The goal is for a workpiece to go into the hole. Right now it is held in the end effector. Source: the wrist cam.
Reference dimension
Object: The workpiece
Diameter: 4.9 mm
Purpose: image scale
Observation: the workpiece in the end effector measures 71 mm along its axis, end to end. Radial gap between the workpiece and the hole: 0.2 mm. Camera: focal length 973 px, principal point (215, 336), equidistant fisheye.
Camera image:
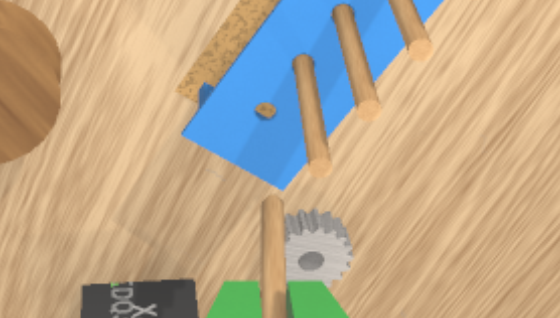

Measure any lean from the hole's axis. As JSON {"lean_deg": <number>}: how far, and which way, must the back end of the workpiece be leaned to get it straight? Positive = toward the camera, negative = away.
{"lean_deg": -6}

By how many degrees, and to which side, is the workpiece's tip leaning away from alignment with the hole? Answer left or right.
2 degrees, right

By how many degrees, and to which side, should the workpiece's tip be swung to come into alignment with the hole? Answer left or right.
2 degrees, left

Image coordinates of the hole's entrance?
(265, 112)

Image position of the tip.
(272, 199)

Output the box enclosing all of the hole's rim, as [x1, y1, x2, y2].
[254, 103, 276, 121]

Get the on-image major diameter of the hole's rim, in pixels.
21 px

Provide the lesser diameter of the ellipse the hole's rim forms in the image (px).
18 px

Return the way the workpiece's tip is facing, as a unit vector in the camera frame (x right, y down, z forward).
[0.04, -0.60, 0.80]

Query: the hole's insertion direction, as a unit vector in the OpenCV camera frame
[0.00, -0.68, 0.74]

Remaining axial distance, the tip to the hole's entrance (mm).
37.8 mm

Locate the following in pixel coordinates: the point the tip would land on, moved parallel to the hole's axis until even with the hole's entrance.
(265, 113)
